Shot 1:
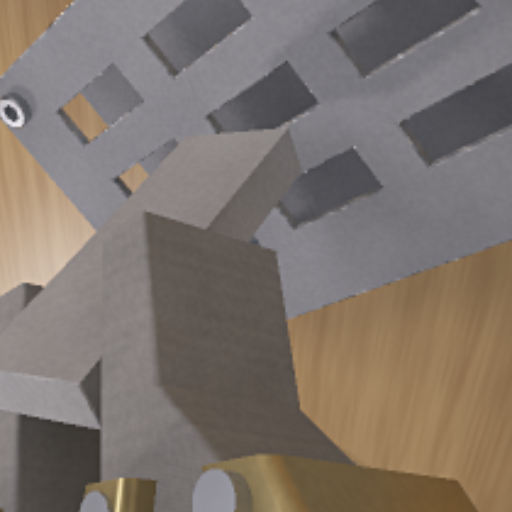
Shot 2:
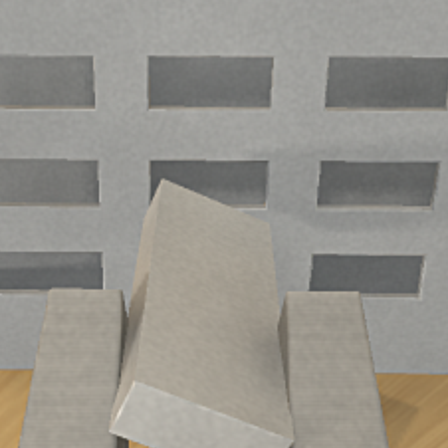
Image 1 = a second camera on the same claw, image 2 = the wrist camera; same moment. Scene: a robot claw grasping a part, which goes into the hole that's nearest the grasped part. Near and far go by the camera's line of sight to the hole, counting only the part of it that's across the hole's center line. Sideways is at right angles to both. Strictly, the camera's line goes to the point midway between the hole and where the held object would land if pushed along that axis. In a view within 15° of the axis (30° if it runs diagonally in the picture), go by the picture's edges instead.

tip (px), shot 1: x=242, y=152
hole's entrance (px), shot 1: x=259, y=111
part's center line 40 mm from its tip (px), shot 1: x=69, y=356
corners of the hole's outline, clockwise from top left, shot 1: x=205, y=117, x=286, y=62, x=319, y=105, x=235, y=155
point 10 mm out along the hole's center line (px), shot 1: x=226, y=150
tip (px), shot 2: x=206, y=220
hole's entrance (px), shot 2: x=208, y=185
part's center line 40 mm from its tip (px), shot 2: x=202, y=396
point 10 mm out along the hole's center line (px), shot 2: x=209, y=214
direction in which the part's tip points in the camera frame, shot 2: [0.04, -0.51, 0.86]
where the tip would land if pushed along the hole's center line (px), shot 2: x=206, y=198
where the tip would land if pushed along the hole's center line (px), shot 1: x=266, y=123
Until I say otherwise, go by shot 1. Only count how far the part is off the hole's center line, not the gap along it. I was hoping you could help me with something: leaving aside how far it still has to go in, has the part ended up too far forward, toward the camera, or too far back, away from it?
back
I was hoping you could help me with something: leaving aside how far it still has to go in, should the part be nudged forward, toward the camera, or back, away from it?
forward
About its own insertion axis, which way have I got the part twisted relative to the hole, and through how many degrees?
Clockwise, through 23 degrees.
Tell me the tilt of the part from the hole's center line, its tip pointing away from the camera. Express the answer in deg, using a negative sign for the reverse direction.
-1
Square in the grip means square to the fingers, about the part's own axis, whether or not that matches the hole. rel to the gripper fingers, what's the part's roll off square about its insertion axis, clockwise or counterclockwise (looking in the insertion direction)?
clockwise
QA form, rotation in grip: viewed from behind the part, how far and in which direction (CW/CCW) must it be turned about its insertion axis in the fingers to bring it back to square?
23° CCW
